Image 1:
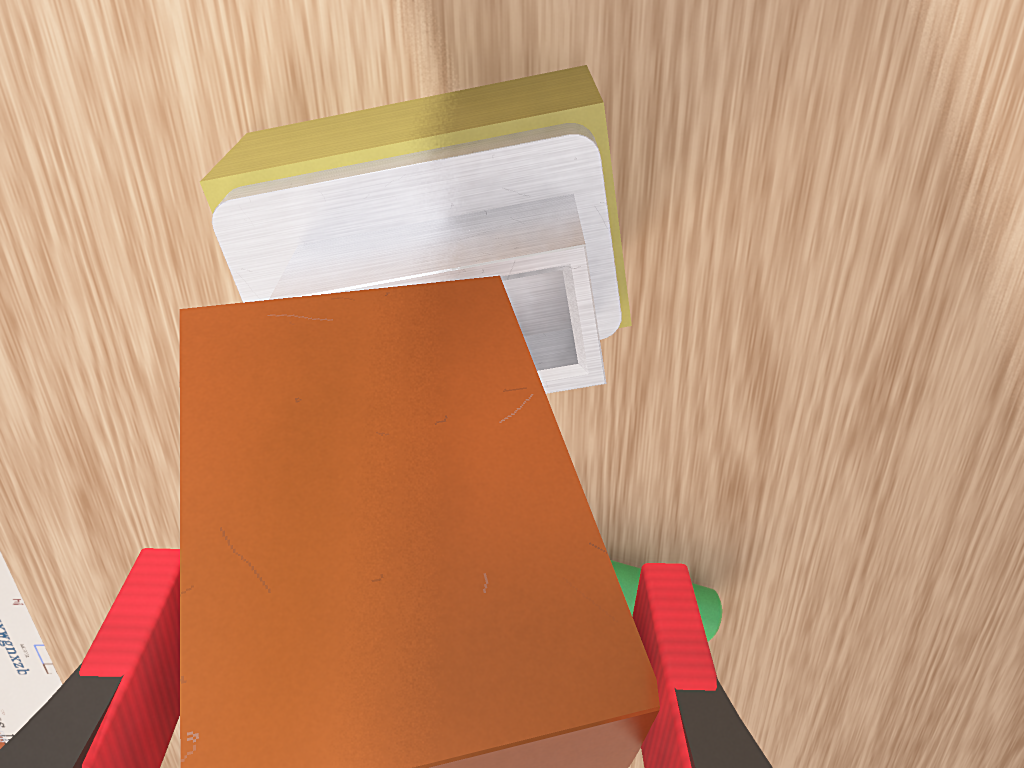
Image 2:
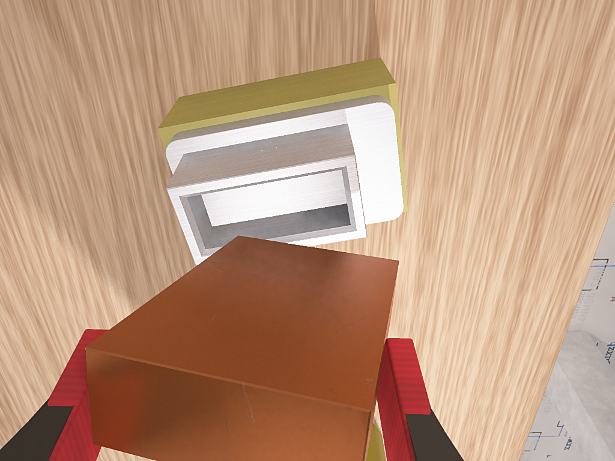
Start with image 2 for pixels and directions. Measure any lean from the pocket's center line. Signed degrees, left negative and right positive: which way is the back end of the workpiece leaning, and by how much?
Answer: -14.9°
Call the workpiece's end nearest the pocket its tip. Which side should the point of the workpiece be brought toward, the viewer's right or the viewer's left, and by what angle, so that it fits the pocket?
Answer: The viewer's left, 14.9°
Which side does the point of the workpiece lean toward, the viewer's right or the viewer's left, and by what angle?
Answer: The viewer's right, 14.9°
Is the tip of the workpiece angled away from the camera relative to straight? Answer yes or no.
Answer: yes
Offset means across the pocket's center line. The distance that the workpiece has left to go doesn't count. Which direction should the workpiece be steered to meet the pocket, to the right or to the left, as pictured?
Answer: It should be steered to the left.
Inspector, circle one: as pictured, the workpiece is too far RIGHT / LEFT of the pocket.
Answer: Right
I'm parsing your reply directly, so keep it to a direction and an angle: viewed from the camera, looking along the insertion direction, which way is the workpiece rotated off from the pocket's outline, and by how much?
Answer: clockwise 13.8°
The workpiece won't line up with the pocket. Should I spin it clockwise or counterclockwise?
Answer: Spin it 13.8° counterclockwise.
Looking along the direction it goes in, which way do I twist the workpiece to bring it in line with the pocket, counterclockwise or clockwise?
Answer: Twist it 13.8° counterclockwise.
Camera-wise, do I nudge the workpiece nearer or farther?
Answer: nearer
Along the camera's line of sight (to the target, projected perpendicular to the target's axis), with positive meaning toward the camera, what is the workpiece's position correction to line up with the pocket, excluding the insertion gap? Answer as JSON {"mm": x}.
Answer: {"mm": 14}
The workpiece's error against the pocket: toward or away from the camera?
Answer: Away
